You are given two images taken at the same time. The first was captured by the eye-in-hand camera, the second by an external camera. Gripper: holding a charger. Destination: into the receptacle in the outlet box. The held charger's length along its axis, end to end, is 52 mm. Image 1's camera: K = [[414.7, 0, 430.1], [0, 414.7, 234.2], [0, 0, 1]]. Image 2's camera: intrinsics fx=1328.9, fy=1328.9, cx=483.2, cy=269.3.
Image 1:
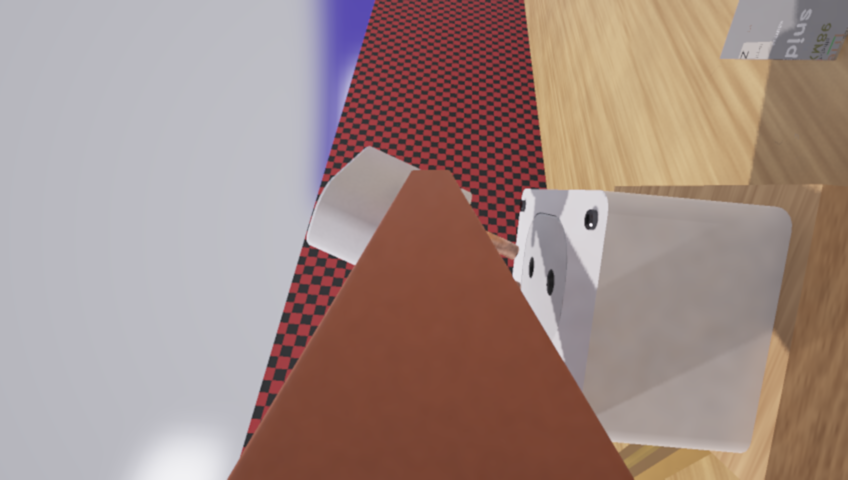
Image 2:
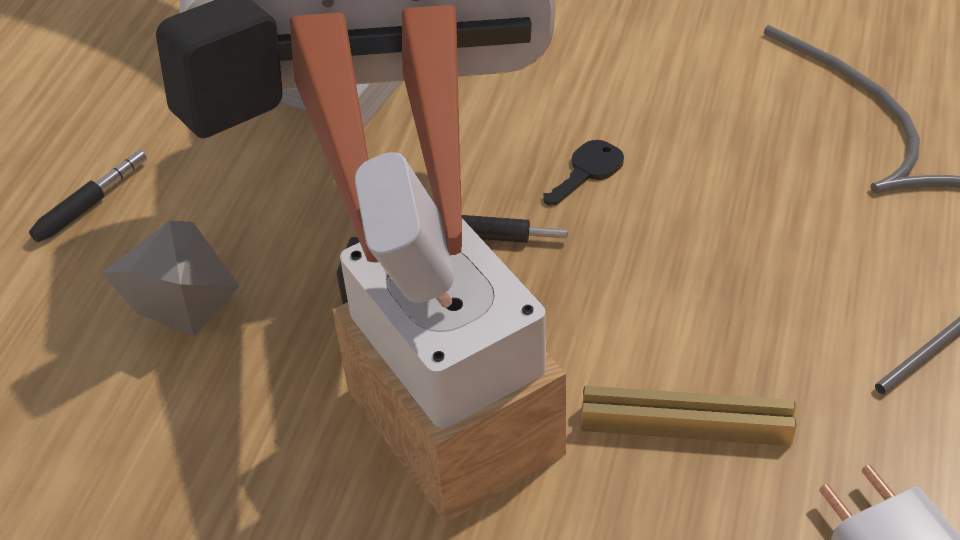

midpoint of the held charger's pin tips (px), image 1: [517, 270]
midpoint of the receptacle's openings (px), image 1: [539, 274]
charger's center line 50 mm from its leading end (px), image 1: [347, 192]
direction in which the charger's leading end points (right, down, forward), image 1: [0.91, 0.41, 0.04]
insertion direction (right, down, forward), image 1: [1.00, 0.09, 0.01]
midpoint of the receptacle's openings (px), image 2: [439, 287]
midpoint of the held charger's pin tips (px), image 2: [441, 280]
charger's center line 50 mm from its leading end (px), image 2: [388, 204]
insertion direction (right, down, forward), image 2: [0.04, 0.68, 0.73]
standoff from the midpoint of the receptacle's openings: 6 mm
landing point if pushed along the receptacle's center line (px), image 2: [442, 291]
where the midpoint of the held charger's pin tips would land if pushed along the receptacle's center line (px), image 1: [538, 272]
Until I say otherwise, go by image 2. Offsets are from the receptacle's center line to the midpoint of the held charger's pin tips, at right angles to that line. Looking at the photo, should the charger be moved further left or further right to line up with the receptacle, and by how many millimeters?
Further left, 1 mm
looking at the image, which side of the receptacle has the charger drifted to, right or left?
right
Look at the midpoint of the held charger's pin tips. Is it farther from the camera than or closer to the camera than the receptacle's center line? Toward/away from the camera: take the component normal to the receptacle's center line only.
closer
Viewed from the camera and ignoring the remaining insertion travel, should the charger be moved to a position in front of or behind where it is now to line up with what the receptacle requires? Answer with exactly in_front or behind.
behind
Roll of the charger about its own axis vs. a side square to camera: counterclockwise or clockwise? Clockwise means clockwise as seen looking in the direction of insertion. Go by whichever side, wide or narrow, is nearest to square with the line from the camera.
clockwise
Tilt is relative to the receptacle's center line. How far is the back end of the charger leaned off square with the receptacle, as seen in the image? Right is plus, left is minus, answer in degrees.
-17°
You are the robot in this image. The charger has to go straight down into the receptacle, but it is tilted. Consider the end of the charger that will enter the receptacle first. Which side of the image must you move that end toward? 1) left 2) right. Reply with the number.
1
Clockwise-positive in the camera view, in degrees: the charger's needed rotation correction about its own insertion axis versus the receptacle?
-23°
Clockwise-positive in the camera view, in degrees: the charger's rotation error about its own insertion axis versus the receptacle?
23°
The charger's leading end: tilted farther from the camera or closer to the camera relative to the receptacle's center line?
farther
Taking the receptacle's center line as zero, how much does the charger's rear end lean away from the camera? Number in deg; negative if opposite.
-9
